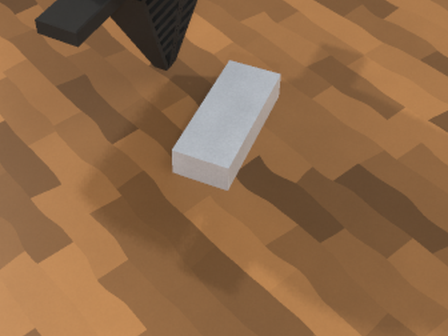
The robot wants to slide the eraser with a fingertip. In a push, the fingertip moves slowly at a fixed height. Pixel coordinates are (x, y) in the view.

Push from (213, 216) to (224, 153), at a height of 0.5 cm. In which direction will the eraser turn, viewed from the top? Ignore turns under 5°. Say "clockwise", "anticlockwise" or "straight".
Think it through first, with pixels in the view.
In the view, it goes mostly up.
The center of mass is at (228, 121).
The push's line passes through the center of mass.
Pushing up, through the center of mass, slides it with almost no turn.
Answer: straight
